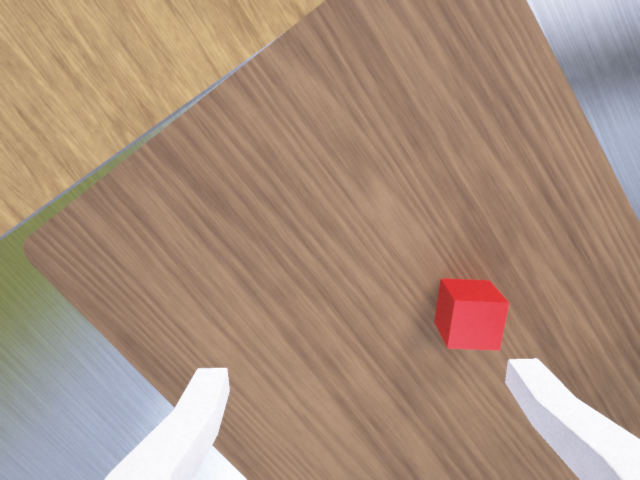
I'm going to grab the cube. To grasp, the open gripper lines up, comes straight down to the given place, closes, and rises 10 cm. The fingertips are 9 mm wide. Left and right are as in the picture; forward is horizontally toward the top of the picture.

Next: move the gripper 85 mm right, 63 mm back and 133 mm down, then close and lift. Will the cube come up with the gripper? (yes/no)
yes
